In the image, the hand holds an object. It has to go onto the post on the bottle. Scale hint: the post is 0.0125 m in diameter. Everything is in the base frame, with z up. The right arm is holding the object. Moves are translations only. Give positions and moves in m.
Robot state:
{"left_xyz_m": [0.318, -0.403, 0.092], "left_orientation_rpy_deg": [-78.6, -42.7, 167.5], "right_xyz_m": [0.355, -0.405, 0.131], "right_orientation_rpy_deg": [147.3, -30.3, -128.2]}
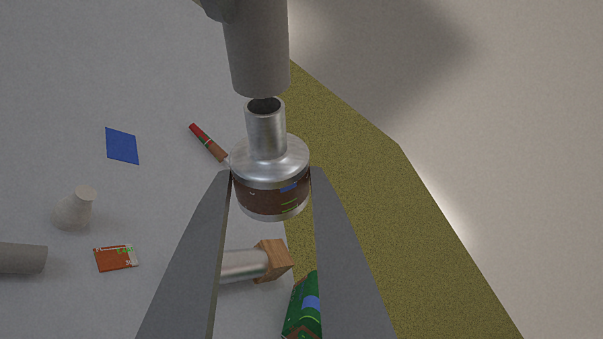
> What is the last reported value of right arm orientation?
[147.3, -30.3, -128.2]
